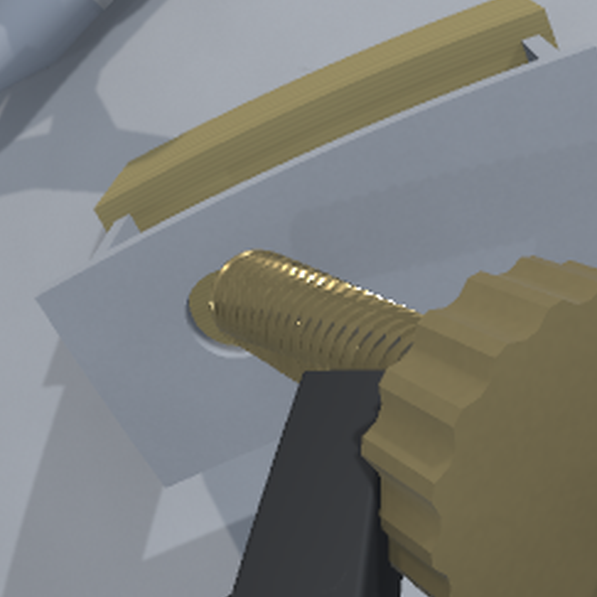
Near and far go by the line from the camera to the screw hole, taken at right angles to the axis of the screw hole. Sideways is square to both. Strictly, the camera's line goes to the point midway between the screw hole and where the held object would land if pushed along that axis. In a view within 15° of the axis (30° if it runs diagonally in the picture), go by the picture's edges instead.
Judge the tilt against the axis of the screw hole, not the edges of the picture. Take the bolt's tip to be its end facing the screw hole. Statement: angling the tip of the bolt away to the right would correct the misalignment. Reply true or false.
true
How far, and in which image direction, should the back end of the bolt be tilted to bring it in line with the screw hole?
26.5° to the left
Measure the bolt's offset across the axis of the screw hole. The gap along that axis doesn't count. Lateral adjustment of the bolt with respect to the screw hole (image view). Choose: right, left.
Left
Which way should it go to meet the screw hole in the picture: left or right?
Left
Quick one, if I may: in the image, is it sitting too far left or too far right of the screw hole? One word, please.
right
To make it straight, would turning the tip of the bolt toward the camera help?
Yes
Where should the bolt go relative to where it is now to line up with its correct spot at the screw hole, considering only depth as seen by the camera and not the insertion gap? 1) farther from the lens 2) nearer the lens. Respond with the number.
1
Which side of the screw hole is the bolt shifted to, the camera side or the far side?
The camera side, 8 mm.
